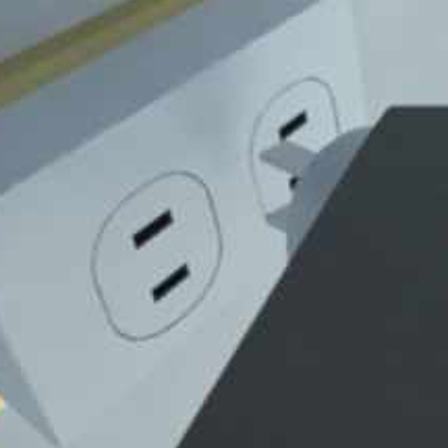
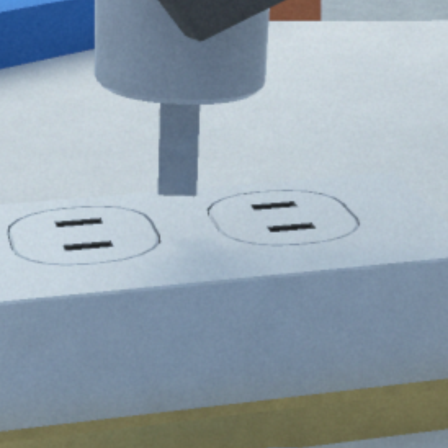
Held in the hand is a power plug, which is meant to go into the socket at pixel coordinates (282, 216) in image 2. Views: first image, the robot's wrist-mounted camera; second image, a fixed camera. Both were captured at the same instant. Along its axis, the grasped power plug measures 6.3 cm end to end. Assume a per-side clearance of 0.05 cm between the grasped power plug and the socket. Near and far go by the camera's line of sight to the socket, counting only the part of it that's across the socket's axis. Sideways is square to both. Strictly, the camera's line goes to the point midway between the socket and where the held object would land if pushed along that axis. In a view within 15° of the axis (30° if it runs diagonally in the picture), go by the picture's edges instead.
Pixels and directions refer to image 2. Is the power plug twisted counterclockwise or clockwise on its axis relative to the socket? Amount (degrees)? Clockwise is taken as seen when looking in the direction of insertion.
10° clockwise

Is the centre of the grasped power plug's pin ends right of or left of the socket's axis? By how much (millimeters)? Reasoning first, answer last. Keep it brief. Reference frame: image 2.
Leading end at (177, 182), socket at (282, 216)
Gap along the axis ≈ 9.9 mm
Pushed straight in, it lands at (179, 238)
Its miss has a component of 104.0 px left
Scale that way ≈ 5.85 px/mm
Offset = 104.0 / 5.85 = 17.8 mm
So: 17.8 mm left

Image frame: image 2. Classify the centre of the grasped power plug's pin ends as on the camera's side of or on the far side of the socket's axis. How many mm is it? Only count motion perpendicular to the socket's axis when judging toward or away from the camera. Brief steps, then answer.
Image 2: leading end at (177, 182), socket at (282, 216)
Image 1: leading end at (274, 180), socket at (162, 256)
Let g be the gap along the axis, d the offset away from image 2's camera, and s the offset to the right in image 2
s ≈ -17.8 mm
In image 2 it looks 5.8 mm out along the axis: 0.95 g + 0.31 d + 0.01 s = 5.8
In image 1 it looks -20.5 mm across the axis (down is positive): 0.65 d + 0.76 s = -20.5
Solving: g = 9.8 mm, d = -10.7 mm
So: 10.7 mm to the camera's side

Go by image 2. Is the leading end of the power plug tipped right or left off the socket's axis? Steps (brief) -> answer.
Leading end at (177, 182)
20 mm back along its center line: (180, 65)
If it were straight, that would be at (172, 64)
The difference has a component of 7.9 px right
At about 6.21 px/mm, that's 7.9 / 6.21 = 1.3 mm
Its rear end leans asin(1.3 / 20) = 4° that way, so its leading end points left
So: left

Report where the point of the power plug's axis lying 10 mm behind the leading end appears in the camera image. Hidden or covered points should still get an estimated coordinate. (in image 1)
(312, 199)

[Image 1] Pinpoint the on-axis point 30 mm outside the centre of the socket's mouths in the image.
(285, 328)

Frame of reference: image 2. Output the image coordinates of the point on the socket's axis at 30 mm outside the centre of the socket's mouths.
(280, 47)

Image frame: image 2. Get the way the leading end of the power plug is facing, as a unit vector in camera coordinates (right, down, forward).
[-0.06, 0.93, 0.35]

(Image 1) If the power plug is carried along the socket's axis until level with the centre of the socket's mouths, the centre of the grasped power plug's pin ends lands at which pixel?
(237, 164)

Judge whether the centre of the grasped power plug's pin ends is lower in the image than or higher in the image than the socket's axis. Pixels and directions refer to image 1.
higher
